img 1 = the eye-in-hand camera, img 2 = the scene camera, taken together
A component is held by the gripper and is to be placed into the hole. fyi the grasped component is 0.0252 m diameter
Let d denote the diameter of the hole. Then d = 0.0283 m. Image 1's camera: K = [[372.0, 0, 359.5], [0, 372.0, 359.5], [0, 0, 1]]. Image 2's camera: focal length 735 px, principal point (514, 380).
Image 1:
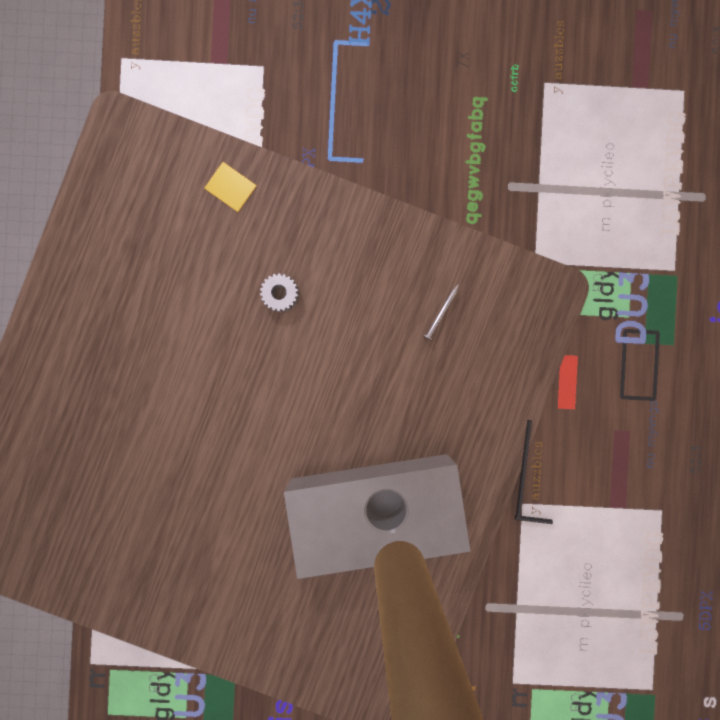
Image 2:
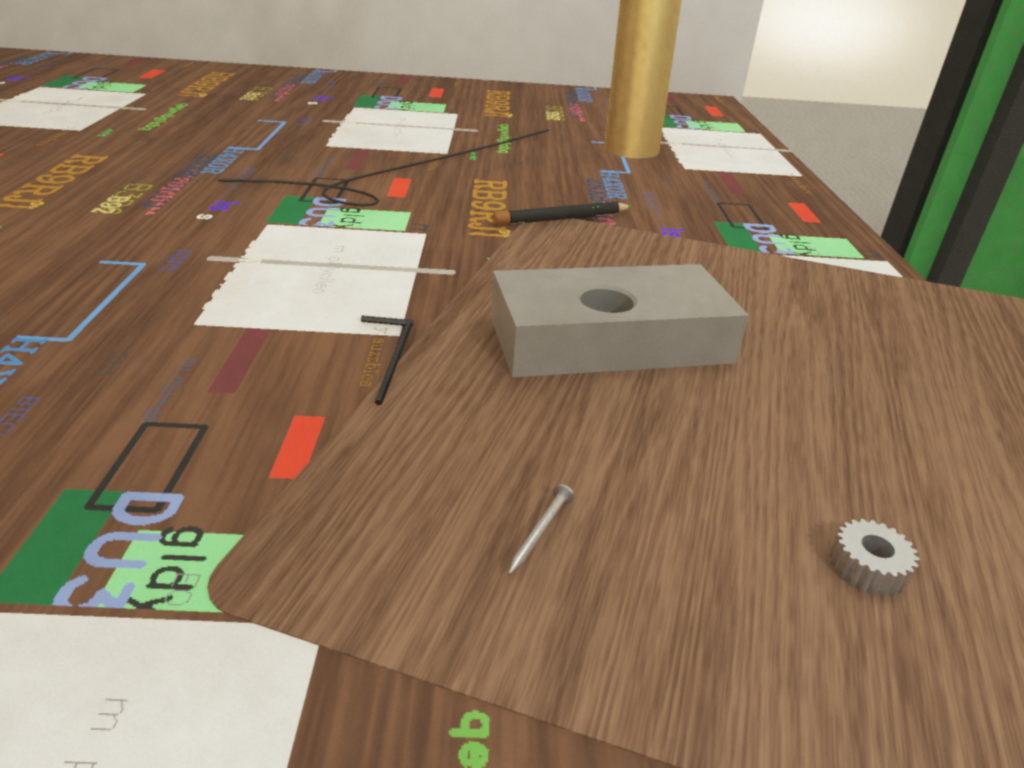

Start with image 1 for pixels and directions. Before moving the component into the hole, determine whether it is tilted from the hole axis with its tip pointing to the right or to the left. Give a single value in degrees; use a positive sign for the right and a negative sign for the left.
-1

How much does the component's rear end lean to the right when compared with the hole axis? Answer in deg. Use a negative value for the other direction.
1

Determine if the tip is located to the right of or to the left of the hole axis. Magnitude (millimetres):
1.3 mm right

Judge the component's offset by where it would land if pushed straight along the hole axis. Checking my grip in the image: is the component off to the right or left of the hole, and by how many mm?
Right, 1.3 mm

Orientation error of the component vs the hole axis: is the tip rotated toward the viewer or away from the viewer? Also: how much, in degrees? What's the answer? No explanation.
0 degrees

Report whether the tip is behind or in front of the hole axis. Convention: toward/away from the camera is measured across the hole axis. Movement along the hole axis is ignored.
In front
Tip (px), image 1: (399, 566)
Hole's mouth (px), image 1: (386, 511)
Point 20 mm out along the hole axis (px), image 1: (388, 524)
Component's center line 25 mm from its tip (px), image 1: (407, 599)
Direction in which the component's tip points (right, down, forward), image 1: [-0.03, -0.01, 1.00]
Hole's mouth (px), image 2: (607, 298)
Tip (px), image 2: (631, 149)
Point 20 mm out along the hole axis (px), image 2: (612, 263)
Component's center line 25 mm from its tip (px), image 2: (638, 92)
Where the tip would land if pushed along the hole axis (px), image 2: (608, 303)
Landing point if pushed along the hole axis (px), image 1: (386, 503)
